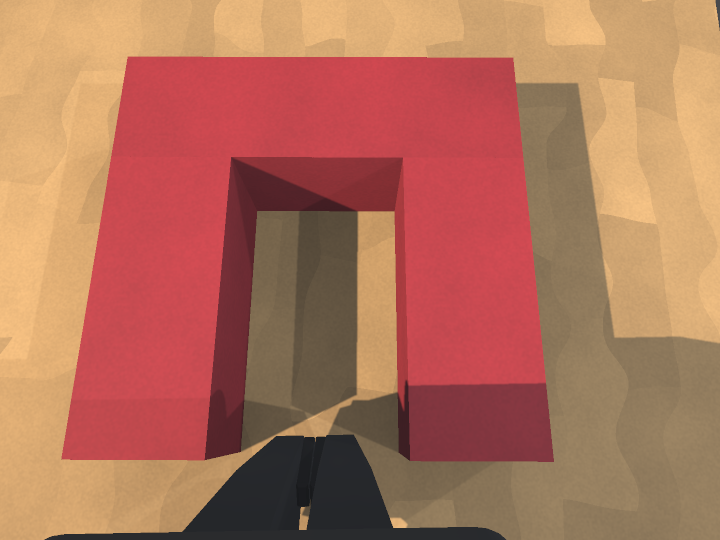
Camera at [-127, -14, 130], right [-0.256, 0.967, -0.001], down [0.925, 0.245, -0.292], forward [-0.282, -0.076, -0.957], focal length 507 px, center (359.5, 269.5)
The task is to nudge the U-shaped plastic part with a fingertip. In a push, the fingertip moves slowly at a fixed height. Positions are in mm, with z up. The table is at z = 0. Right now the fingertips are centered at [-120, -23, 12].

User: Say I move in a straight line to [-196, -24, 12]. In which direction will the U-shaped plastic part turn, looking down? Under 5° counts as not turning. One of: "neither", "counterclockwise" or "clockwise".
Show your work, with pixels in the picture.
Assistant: The push goes from [315, 445] to [393, 149].
In the picture, it goes mostly up.
The center of mass is at [320, 234]. Projected to the push's height, it's at [321, 239].
The push's line passes right of the center of mass.
Pushing up, right of the center of mass, turns it counterclockwise.
Answer: counterclockwise
